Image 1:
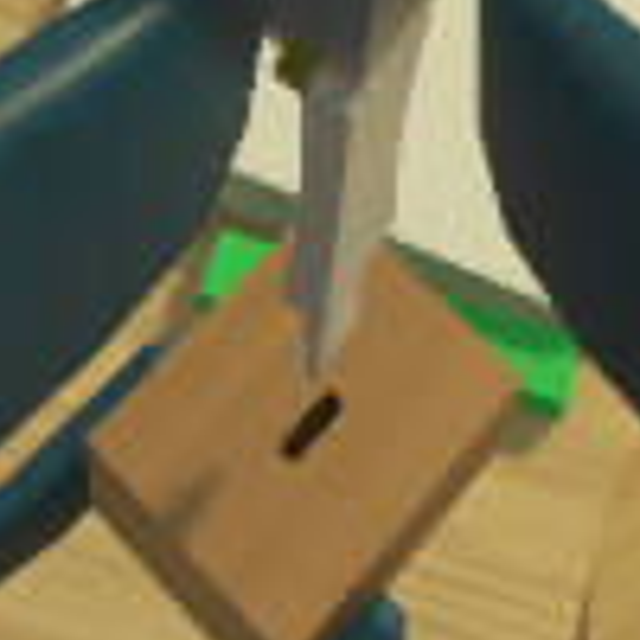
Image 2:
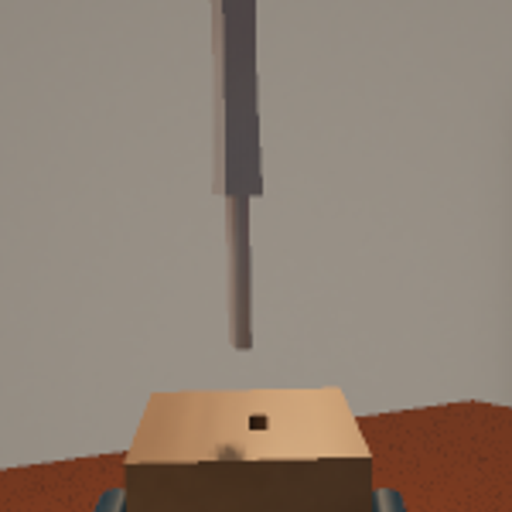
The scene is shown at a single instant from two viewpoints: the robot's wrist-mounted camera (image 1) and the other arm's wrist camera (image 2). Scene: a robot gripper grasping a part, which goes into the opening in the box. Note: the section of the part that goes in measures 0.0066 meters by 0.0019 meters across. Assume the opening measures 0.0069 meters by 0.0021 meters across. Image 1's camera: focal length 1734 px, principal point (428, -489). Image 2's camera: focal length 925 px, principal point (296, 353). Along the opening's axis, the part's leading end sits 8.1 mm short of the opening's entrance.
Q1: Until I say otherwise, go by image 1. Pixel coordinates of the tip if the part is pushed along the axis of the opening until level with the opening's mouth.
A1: (321, 382)
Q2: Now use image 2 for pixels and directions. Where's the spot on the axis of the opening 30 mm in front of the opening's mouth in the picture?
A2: (253, 145)
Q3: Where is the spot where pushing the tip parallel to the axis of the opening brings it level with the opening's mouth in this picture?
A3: (241, 415)
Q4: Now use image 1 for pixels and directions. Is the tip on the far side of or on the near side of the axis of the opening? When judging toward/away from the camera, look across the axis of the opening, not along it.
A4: Far side
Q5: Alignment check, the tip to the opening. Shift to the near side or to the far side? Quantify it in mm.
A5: Near side, 3.6 mm
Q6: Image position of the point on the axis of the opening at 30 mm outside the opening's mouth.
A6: (331, 277)
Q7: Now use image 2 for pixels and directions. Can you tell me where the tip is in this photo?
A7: (240, 345)
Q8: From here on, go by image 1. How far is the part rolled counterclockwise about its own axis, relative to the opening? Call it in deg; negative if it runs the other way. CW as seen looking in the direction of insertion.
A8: 9
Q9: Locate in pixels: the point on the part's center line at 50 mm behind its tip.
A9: (369, 33)
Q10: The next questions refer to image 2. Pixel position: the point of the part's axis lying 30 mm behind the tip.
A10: (233, 67)
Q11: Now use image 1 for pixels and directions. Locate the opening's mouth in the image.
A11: (311, 426)
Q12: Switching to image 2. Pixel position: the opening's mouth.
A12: (258, 422)
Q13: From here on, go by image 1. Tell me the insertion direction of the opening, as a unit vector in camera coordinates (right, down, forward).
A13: [-0.10, 0.72, 0.68]
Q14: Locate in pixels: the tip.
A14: (326, 344)
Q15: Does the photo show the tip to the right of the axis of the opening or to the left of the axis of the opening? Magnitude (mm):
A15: Right, 0.3 mm
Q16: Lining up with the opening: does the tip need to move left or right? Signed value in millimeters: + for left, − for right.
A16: 0.3
